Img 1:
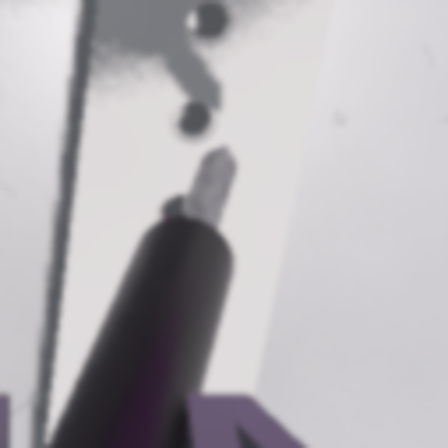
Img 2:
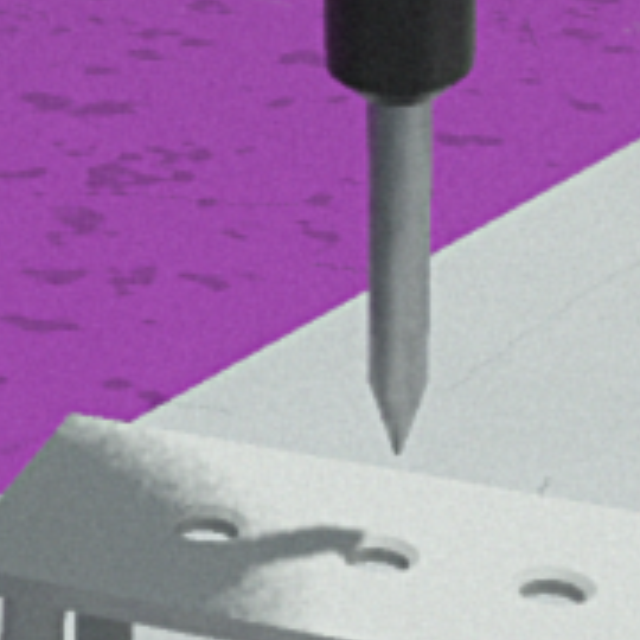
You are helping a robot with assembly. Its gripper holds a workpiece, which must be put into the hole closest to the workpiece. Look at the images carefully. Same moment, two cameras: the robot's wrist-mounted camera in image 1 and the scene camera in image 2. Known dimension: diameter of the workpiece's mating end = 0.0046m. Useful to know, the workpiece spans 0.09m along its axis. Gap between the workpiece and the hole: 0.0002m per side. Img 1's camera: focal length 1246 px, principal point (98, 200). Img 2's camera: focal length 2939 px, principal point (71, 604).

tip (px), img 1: (225, 146)
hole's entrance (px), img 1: (193, 121)
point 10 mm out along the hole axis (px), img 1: (199, 152)
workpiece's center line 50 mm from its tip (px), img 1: (158, 334)
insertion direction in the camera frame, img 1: [0.00, -0.45, 0.89]
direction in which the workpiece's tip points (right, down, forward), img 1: [0.22, -0.39, 0.90]
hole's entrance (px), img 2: (377, 553)
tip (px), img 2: (397, 451)
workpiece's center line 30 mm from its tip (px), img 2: (399, 113)
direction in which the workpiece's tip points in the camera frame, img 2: [0.07, 0.77, 0.64]
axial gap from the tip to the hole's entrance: 7.1 mm
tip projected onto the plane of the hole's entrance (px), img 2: (389, 533)
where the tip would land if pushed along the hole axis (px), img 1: (220, 125)
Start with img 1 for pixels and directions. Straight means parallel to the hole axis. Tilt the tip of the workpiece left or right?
Left
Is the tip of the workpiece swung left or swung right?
It's swung right.
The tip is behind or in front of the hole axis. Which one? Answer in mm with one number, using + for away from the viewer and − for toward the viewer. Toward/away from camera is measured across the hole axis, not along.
1.3
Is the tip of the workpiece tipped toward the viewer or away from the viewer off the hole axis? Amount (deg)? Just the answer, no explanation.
away, 5.9°
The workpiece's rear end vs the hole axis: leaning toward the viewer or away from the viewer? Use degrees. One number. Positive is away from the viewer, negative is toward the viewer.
-5.9
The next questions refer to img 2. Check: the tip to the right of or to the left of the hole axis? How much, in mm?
right, 0.8 mm
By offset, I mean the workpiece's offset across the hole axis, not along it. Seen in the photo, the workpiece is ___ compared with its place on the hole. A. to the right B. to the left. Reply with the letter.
A
